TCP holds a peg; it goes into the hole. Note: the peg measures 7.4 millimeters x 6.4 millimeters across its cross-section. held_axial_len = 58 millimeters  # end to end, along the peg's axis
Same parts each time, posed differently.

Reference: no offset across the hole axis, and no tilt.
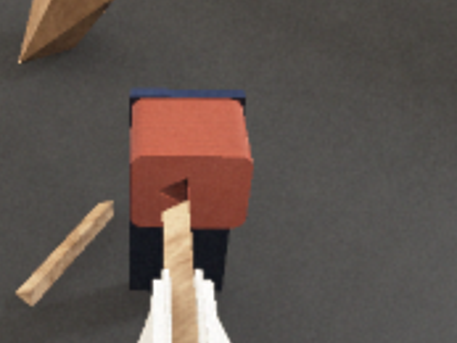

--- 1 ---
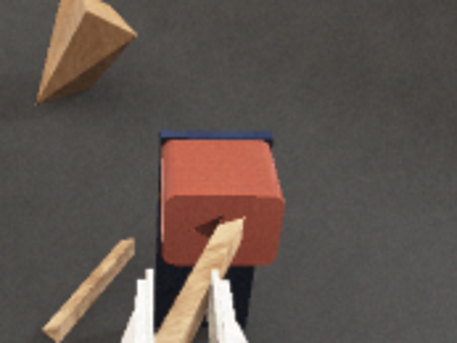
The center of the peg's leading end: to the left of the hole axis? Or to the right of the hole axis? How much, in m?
0.0062 m right
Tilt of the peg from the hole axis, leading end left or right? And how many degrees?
19° right
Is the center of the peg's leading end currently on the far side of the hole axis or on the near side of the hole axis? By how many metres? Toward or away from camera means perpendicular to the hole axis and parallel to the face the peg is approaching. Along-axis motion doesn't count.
0.0046 m to the near side
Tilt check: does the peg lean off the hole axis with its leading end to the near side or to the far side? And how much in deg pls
9° to the far side
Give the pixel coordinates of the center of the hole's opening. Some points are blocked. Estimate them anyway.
(210, 230)

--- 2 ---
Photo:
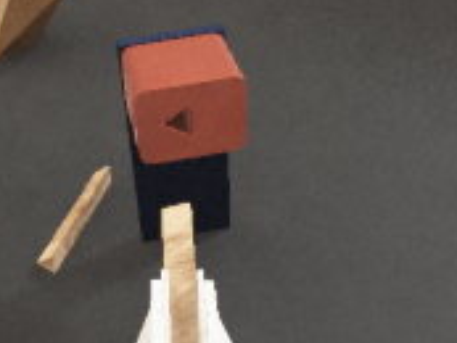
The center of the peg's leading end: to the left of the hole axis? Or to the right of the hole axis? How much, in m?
0.0083 m left
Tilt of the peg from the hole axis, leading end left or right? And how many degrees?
8° right
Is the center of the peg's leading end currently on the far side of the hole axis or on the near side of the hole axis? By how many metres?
0.0056 m to the far side
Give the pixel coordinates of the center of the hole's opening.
(181, 122)
